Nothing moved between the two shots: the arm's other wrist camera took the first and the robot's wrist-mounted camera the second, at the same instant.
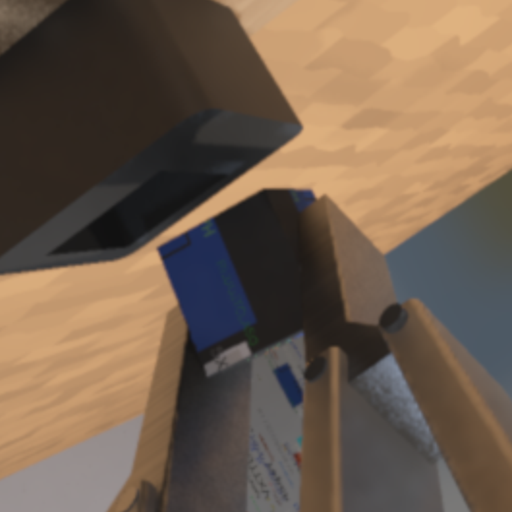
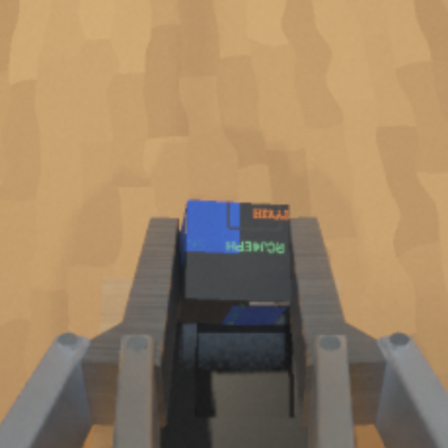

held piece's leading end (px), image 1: x=237, y=216
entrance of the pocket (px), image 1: x=142, y=212
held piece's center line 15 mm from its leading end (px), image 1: x=264, y=279
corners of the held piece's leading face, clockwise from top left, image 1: x=155, y=247, x=264, y=187, x=311, y=188, x=214, y=241
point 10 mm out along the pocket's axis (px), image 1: x=164, y=256
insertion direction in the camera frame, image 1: [-0.50, -0.80, 0.35]
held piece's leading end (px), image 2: x=224, y=279
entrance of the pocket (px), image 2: x=244, y=370
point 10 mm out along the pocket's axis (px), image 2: x=246, y=365
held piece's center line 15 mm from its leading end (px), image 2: x=231, y=265
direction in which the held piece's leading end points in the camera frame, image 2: [-0.14, 0.56, 0.82]
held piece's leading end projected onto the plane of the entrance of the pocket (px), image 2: x=224, y=284
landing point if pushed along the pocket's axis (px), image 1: x=225, y=195
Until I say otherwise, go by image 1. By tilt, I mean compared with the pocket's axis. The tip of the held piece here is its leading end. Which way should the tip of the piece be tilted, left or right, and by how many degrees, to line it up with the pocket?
Left, 6 degrees
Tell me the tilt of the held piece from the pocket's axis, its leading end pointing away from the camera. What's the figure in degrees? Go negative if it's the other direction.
-2
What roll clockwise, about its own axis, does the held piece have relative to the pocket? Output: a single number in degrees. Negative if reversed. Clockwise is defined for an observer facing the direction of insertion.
0
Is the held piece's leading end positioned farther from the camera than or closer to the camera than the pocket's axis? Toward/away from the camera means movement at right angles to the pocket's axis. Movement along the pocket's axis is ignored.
farther
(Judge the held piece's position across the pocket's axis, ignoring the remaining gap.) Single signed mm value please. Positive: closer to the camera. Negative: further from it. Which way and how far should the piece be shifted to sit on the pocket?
22.3
